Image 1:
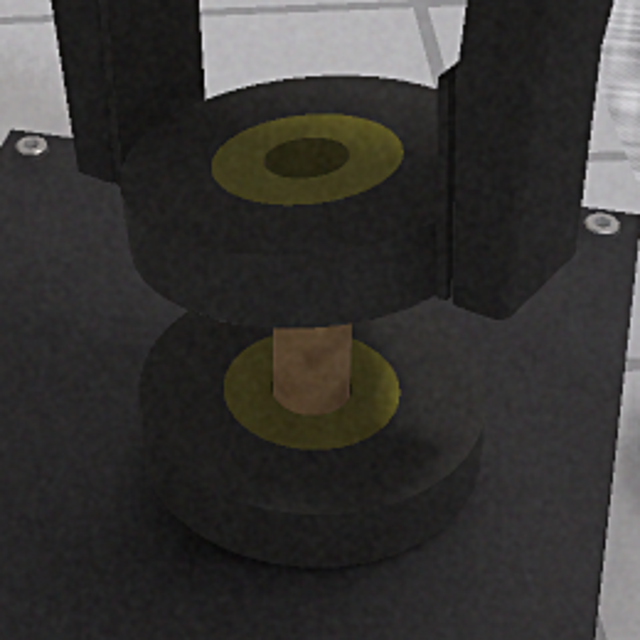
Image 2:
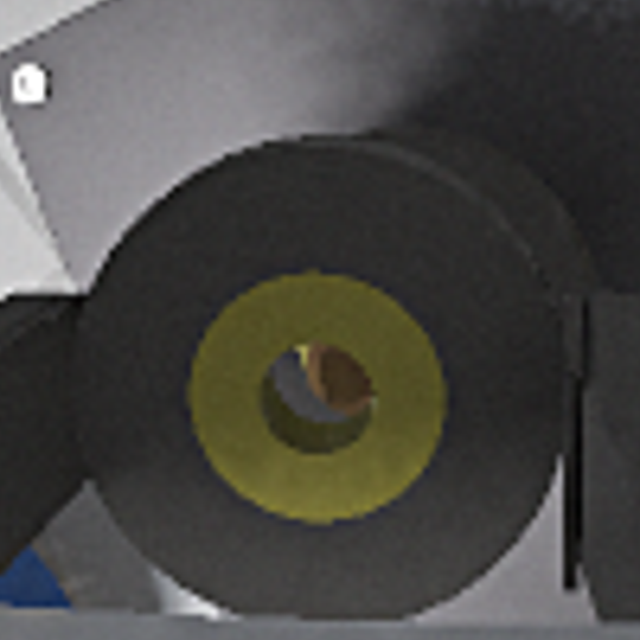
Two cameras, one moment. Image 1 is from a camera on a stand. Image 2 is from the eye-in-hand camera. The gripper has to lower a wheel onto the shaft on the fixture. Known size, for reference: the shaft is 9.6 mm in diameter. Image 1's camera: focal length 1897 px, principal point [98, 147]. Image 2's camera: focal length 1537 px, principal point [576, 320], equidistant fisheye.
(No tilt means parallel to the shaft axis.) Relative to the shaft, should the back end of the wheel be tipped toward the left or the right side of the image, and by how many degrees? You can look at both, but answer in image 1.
Toward the right side, 7 degrees

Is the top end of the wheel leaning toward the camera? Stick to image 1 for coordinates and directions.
No

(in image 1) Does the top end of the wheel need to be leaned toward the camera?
Yes

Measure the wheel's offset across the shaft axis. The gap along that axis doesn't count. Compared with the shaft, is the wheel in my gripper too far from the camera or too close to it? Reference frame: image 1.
It's too close to the camera.

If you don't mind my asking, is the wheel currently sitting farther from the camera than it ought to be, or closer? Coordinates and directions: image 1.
closer
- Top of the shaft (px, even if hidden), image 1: [314, 261]
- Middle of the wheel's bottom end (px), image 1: [314, 230]
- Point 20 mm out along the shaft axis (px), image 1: [318, 123]
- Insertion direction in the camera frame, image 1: [0.05, 0.82, 0.57]
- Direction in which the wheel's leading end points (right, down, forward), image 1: [0.14, 0.88, 0.45]
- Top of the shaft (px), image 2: [348, 371]
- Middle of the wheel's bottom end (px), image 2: [326, 370]
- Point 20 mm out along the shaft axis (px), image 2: [291, 421]
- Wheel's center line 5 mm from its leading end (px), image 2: [321, 385]
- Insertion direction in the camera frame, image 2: [0.10, -0.18, 0.98]
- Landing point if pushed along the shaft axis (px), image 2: [341, 357]
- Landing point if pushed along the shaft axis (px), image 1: [313, 269]
